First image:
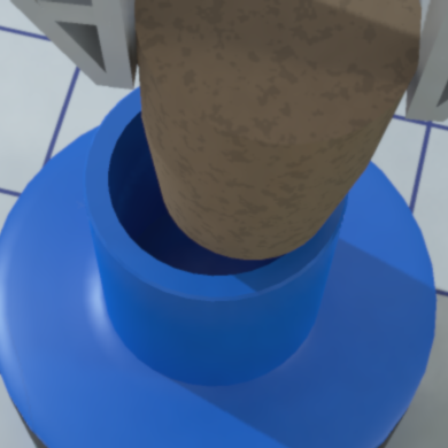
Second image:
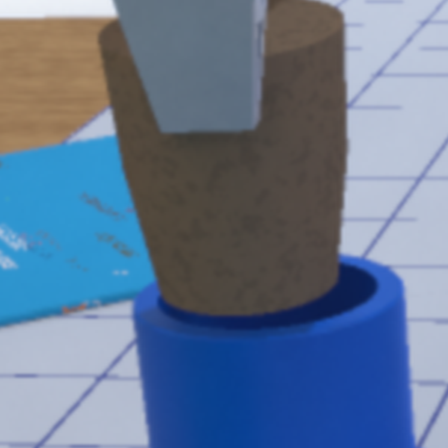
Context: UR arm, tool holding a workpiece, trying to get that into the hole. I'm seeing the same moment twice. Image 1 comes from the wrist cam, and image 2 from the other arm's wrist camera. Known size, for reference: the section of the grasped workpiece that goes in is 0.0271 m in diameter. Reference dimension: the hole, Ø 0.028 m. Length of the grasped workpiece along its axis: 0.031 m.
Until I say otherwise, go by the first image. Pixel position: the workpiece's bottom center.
[248, 180]

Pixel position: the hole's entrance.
[216, 177]

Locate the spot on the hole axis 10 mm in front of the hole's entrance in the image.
[217, 134]

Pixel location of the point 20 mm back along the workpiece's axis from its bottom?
[266, 85]

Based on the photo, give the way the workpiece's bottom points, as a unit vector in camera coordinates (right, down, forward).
[-0.09, 0.31, 0.95]

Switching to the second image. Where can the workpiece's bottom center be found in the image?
[248, 281]

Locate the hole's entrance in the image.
[268, 292]

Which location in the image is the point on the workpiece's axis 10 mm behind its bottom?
[240, 203]

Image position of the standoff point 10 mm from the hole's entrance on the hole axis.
[260, 215]

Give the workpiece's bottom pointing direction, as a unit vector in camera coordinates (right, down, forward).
[0.05, 0.84, 0.54]

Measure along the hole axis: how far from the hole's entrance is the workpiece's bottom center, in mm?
2.9 mm

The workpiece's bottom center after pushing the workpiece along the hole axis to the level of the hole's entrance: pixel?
[250, 303]

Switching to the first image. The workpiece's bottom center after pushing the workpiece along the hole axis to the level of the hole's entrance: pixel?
[247, 191]

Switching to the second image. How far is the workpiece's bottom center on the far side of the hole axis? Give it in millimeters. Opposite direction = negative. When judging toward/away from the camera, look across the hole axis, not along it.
-3.8

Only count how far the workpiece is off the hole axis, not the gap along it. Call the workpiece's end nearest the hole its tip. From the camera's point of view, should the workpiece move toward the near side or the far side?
Toward the far side.

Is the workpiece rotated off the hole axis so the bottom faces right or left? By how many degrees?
0°

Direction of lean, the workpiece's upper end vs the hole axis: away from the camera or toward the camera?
Toward
